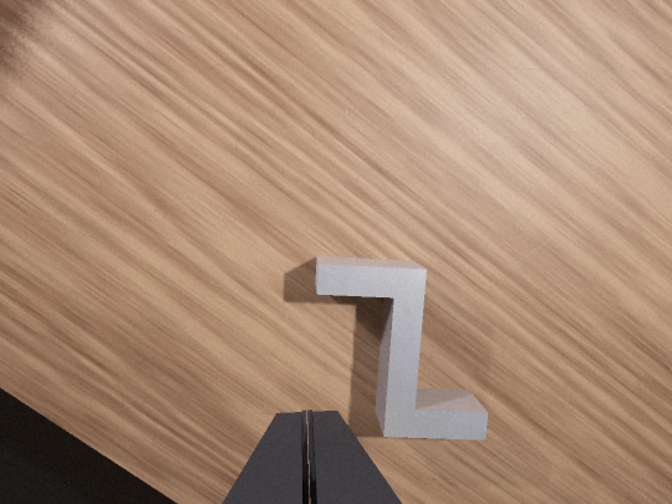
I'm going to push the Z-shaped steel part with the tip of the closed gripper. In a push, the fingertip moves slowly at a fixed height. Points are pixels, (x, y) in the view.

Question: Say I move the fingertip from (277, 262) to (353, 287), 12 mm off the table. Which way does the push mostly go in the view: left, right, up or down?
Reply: right

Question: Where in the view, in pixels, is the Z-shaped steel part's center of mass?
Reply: (398, 345)

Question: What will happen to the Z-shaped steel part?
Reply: It slides, and turns clockwise by about 10° (seen from above).
